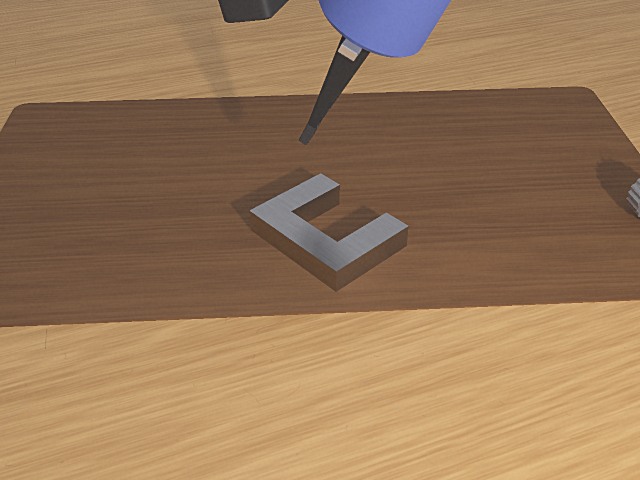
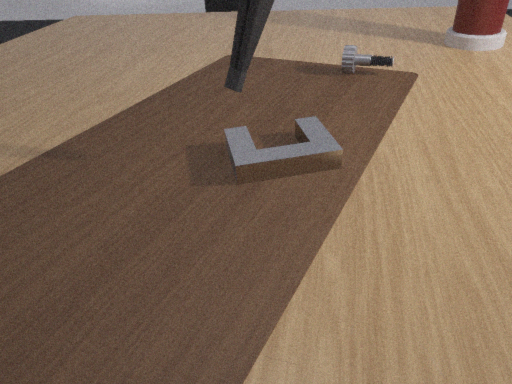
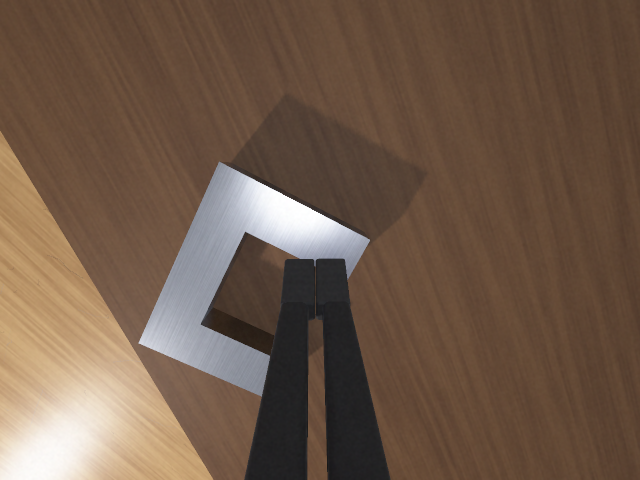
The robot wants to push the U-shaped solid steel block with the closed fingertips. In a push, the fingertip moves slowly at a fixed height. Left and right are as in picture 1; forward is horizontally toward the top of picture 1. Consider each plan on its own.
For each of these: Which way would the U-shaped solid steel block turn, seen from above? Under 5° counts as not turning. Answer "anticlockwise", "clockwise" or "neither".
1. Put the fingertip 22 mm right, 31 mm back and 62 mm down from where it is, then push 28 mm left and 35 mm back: neither
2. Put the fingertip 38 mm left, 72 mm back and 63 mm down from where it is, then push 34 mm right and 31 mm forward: clockwise
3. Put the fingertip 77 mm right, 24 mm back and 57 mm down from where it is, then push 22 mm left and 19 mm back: clockwise
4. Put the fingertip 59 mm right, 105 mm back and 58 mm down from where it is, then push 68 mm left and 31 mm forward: clockwise
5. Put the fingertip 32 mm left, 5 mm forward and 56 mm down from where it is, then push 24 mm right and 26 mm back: neither
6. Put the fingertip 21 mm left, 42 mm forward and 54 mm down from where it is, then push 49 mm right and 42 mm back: clockwise
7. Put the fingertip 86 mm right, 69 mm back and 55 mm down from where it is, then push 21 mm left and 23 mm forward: anticlockwise
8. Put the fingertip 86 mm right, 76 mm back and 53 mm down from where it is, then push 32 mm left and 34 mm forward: anticlockwise
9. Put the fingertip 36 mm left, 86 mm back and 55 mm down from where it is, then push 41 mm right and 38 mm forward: neither
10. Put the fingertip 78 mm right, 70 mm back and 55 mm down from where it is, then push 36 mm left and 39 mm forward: anticlockwise
